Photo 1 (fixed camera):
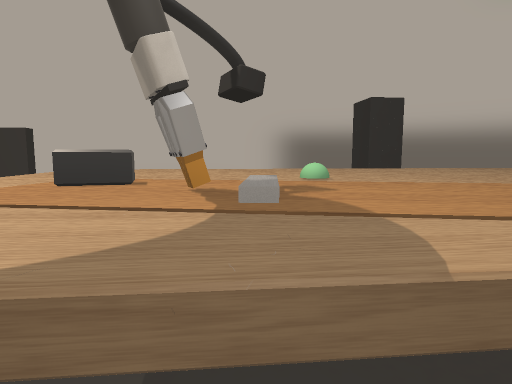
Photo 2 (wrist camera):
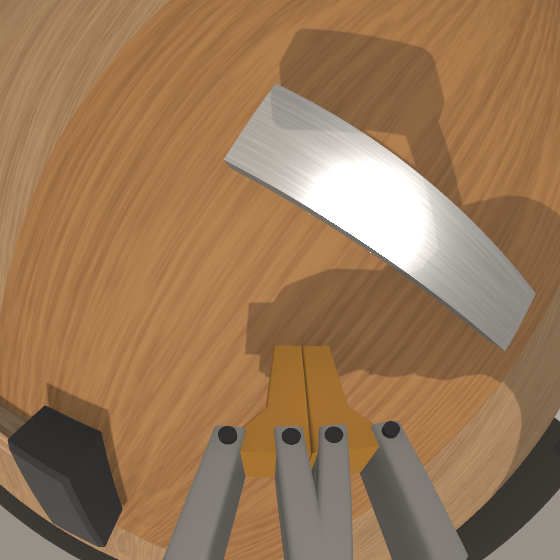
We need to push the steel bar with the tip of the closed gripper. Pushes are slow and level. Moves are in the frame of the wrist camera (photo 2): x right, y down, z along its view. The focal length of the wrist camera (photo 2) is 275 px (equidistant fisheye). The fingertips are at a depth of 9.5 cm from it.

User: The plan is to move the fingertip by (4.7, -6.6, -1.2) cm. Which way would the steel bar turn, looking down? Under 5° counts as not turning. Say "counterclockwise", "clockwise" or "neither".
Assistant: clockwise

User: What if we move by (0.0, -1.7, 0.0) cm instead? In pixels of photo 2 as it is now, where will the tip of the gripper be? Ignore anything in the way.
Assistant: (300, 316)
